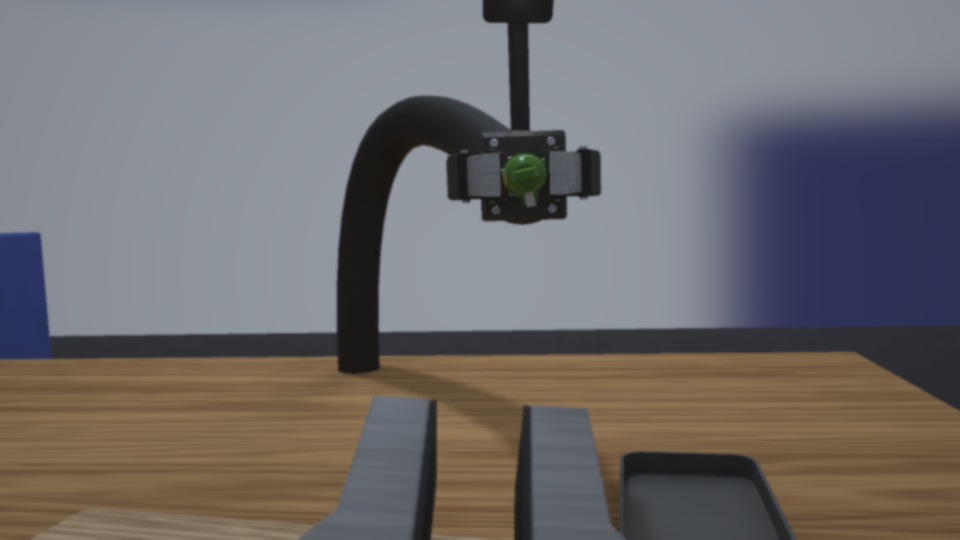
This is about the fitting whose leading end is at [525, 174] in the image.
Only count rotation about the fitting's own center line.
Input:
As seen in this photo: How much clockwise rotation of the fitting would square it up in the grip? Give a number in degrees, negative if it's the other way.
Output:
11
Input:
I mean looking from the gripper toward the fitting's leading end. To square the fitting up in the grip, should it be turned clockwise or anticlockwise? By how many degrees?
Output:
11° anticlockwise
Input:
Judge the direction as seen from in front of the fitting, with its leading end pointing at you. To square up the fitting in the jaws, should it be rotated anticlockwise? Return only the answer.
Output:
No
